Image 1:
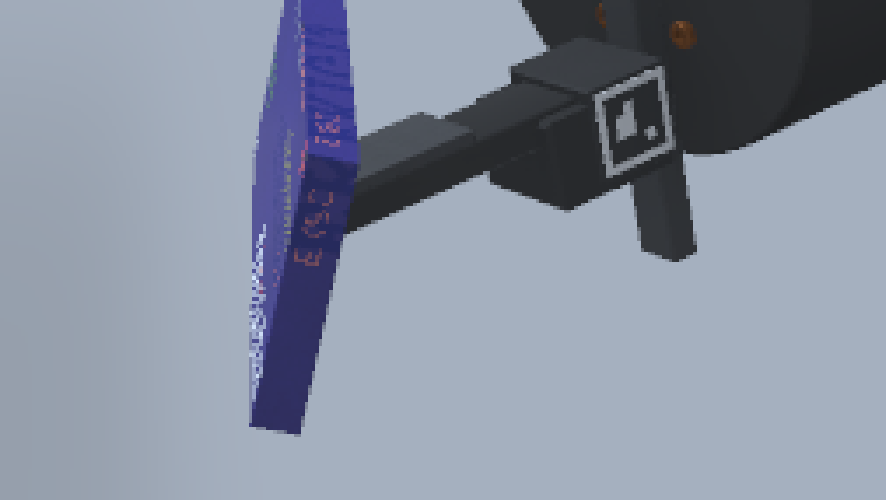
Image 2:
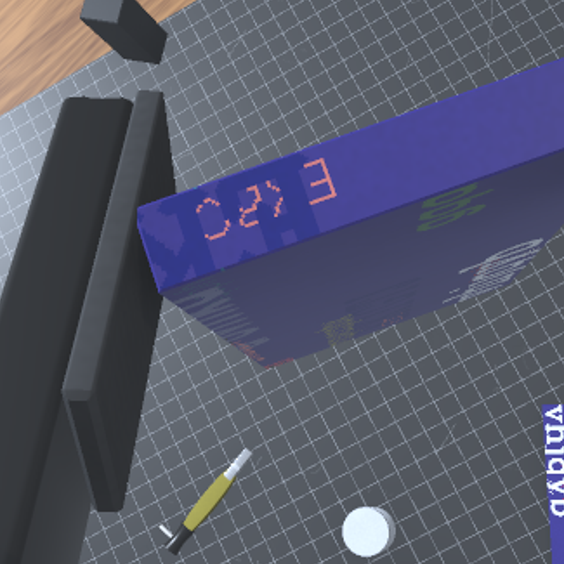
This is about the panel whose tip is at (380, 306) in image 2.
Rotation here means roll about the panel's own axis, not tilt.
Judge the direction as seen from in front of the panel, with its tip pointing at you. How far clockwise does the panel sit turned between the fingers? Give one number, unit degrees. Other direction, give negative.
21.5

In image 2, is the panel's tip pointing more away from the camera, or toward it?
Away

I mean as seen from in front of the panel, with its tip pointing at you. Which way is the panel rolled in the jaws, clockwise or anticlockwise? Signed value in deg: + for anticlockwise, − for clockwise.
-21.5

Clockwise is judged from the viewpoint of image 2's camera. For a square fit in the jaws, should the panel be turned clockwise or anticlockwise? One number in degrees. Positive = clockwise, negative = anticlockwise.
21.5
